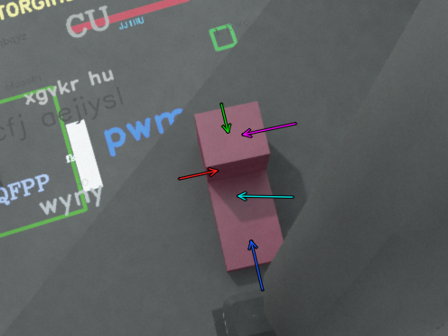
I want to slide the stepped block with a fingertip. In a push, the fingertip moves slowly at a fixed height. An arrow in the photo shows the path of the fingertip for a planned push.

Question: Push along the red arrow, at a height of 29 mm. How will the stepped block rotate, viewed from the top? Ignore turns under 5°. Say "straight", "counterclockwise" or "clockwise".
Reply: straight

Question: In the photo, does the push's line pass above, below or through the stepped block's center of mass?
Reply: Through it

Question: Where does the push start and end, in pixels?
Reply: From [179, 178] to [216, 170]
